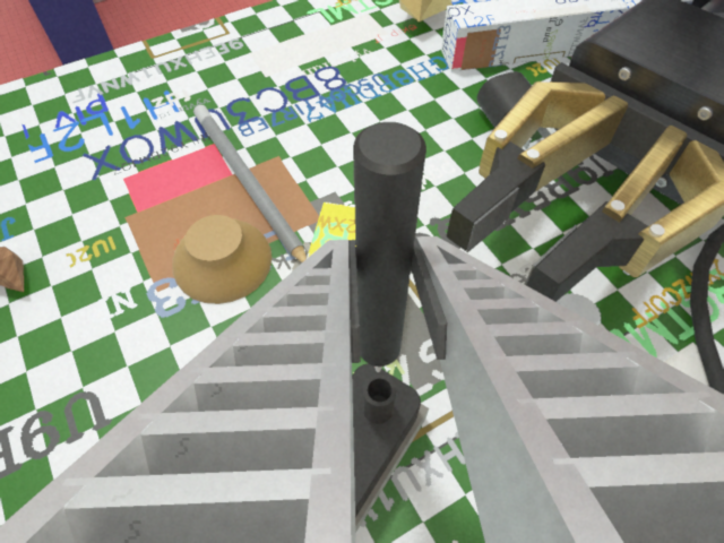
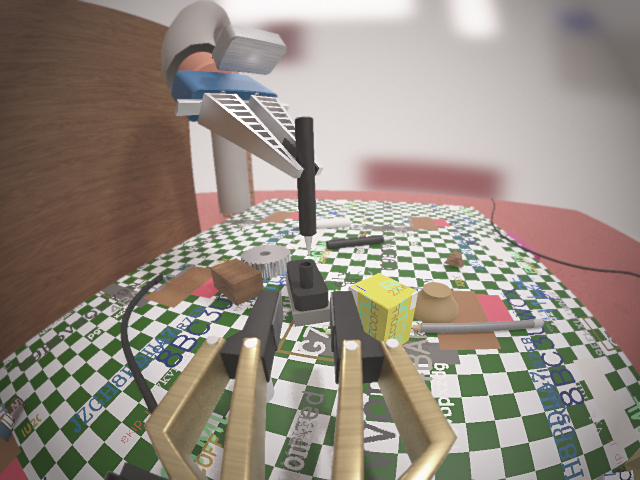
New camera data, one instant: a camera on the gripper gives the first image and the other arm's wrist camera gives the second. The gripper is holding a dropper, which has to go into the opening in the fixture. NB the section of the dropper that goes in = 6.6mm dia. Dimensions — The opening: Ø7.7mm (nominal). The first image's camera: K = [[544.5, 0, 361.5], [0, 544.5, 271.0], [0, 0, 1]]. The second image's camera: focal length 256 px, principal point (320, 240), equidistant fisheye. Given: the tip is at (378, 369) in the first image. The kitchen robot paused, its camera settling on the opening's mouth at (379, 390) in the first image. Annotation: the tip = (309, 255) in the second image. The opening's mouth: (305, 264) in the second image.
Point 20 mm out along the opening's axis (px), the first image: (381, 364)
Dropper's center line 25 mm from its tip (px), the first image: (380, 333)
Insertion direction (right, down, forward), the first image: [0.00, 0.54, 0.84]
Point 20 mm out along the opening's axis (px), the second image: (304, 238)
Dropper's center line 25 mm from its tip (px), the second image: (307, 220)
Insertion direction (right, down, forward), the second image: [0.03, 0.94, 0.34]
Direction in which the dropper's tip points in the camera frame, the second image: [0.03, 0.94, 0.34]
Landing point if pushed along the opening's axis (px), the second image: (309, 265)
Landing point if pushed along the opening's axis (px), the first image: (377, 379)
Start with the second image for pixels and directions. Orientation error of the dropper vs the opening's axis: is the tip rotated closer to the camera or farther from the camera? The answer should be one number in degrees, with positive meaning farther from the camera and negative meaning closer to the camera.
0
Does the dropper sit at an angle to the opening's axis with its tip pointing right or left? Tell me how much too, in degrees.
0°
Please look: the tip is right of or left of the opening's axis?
Right
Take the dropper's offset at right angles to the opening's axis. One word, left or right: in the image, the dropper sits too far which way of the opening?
right
